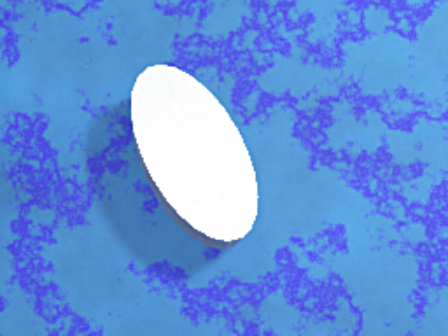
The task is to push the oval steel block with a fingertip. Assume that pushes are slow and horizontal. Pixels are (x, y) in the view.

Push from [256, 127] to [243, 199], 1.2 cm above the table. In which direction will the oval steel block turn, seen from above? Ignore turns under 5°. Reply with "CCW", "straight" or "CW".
CW
